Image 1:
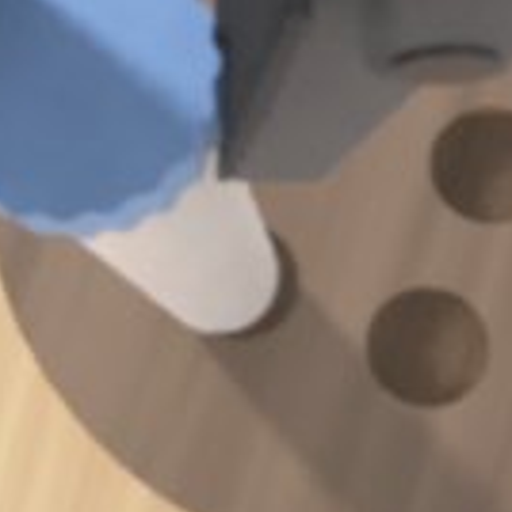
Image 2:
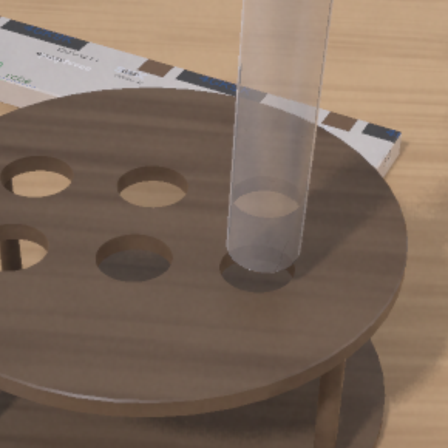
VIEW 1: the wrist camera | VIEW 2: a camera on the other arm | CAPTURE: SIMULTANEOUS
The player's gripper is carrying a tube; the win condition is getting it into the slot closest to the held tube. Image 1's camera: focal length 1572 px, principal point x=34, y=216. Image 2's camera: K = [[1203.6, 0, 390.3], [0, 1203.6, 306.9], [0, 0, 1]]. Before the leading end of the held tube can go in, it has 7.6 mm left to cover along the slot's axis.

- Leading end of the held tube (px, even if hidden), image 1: x=218, y=274
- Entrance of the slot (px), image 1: x=239, y=279
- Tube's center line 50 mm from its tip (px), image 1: x=173, y=215
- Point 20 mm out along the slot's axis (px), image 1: x=248, y=261
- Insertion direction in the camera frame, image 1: [0.08, 0.15, 0.99]
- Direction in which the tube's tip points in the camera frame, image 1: [0.20, 0.15, 0.97]
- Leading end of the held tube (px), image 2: x=263, y=248
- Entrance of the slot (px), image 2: x=257, y=268
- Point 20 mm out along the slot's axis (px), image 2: x=261, y=190
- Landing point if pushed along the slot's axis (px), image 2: x=261, y=277
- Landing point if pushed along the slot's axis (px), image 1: x=215, y=280
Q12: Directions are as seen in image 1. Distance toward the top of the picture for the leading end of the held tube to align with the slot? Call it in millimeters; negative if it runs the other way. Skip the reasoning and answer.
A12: 0
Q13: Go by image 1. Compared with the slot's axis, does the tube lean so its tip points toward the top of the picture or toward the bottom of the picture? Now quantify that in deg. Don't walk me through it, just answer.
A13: Down, 0.3°
